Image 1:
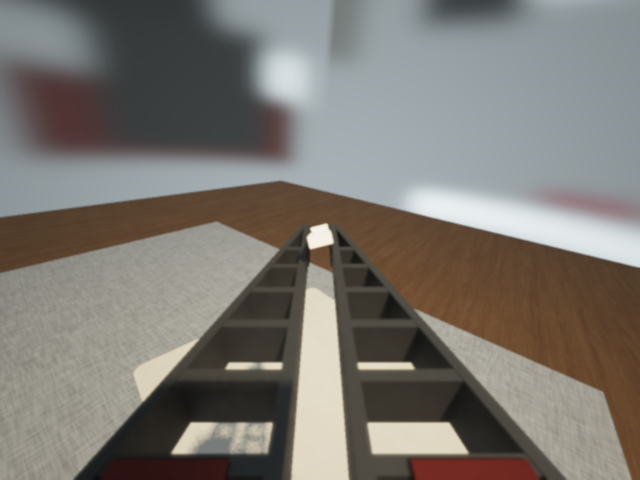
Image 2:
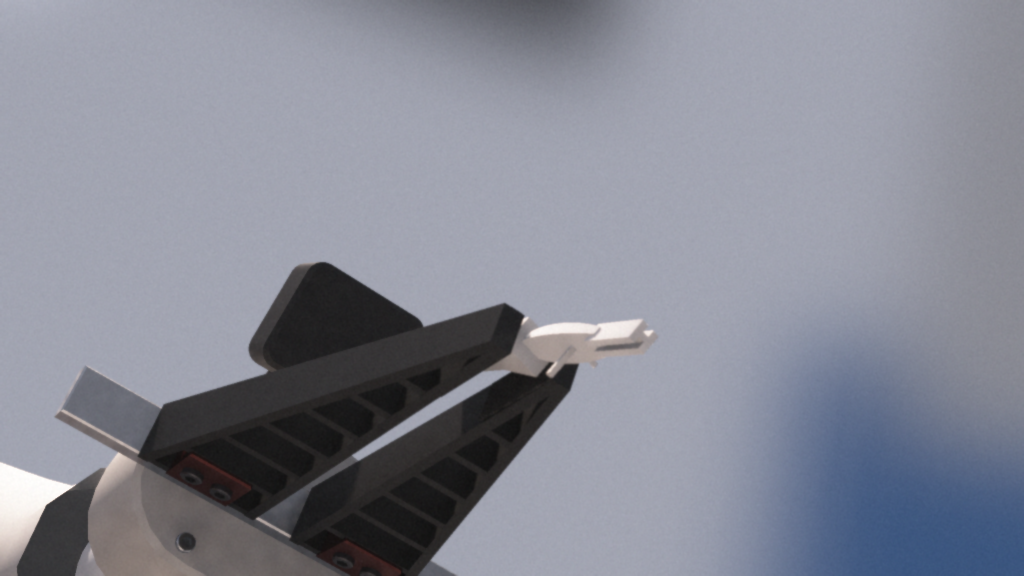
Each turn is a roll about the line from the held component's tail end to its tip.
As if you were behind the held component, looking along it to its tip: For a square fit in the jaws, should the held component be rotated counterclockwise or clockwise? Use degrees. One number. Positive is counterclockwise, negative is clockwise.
-14
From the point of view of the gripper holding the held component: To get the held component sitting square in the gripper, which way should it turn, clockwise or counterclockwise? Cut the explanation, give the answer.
Clockwise
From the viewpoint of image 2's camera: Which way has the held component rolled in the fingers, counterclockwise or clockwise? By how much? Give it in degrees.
Clockwise, 14°
